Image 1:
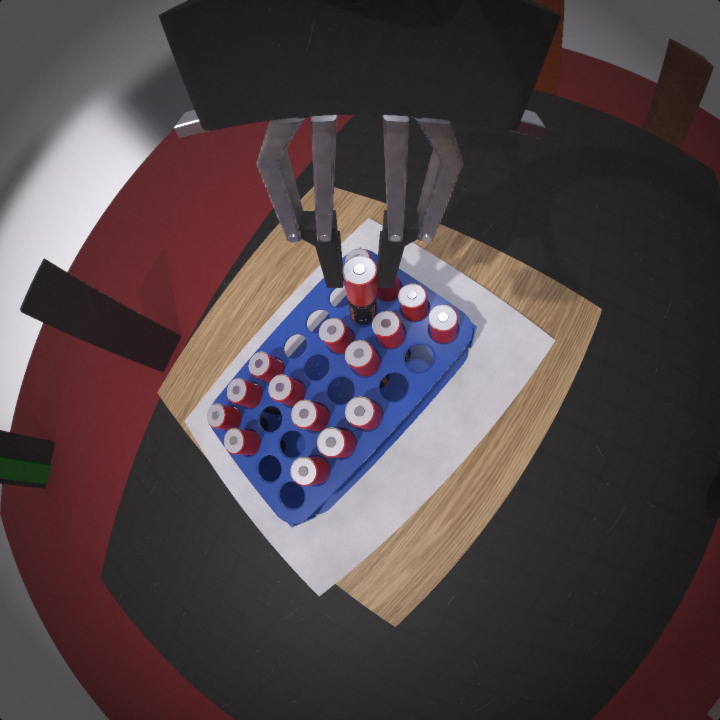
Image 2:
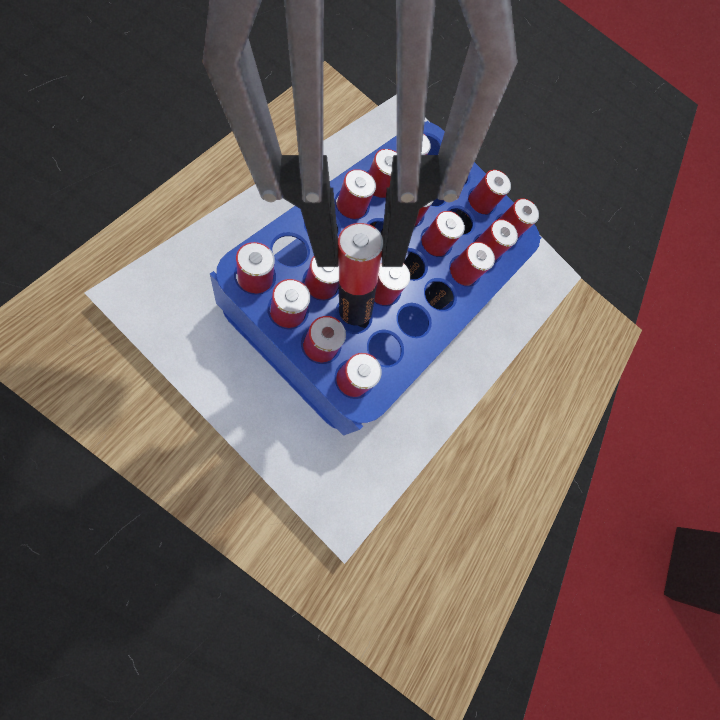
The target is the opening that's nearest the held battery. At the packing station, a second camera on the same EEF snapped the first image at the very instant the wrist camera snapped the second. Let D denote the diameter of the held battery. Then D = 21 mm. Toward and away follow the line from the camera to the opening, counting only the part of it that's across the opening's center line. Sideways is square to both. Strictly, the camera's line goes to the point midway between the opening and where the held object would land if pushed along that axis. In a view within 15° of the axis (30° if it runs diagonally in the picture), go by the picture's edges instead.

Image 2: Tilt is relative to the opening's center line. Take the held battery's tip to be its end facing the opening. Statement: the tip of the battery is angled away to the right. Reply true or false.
true

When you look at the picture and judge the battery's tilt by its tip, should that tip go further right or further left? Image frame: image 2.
The tip should go further left.

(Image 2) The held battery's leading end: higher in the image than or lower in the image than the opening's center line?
higher

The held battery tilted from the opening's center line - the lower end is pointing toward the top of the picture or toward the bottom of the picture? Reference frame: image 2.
down

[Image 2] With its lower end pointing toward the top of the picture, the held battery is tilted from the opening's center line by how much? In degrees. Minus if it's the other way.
-4
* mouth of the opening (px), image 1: [364, 314]
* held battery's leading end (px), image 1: [363, 312]
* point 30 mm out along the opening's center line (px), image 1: [354, 296]
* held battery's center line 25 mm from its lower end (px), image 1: [362, 300]
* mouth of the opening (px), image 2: [353, 315]
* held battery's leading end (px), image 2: [355, 310]
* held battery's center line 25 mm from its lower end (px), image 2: [357, 290]
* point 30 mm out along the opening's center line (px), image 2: [366, 296]
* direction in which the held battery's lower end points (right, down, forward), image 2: [-0.04, 0.34, 0.94]
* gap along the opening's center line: 0.0050 m
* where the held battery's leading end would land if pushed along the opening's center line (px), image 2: [353, 313]
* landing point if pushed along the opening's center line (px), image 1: [364, 315]
